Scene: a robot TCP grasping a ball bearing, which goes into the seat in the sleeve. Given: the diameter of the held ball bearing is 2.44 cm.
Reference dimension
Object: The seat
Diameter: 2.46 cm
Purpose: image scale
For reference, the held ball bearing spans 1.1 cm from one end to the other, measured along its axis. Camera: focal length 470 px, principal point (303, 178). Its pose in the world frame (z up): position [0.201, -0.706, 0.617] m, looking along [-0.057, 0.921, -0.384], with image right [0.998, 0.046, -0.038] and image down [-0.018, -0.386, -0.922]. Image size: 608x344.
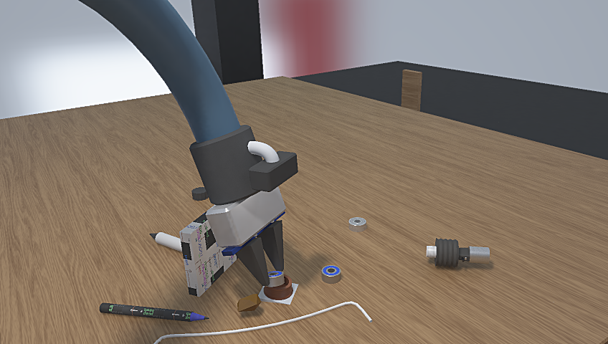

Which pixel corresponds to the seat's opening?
(278, 281)
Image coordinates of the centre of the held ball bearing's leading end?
(274, 283)
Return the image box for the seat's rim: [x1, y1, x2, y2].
[268, 275, 288, 287]
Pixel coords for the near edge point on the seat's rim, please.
(278, 287)
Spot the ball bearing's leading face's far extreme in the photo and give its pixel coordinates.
(274, 280)
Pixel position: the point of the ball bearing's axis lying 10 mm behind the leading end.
(273, 274)
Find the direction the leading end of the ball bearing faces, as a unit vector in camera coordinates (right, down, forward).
[0.10, 0.99, 0.10]
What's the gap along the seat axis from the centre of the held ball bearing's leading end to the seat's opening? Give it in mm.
5.4 mm
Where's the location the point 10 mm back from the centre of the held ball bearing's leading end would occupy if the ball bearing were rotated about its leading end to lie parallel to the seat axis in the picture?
(274, 276)
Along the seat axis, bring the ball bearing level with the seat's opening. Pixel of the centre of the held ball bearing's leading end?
(273, 287)
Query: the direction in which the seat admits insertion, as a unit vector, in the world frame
[-0.10, 0.02, -0.99]
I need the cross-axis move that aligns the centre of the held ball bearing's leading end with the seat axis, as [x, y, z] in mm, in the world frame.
[4.6, 11.7, -0.2]
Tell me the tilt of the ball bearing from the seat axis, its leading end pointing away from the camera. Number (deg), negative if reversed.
-19
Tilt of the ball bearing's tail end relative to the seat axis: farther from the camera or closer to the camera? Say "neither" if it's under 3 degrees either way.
Farther
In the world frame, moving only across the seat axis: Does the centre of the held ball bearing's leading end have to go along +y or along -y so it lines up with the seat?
+y
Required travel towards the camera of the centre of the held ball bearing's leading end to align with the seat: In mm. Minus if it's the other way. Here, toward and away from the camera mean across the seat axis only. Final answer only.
-11.4
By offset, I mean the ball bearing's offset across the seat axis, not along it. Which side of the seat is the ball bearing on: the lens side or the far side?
the lens side
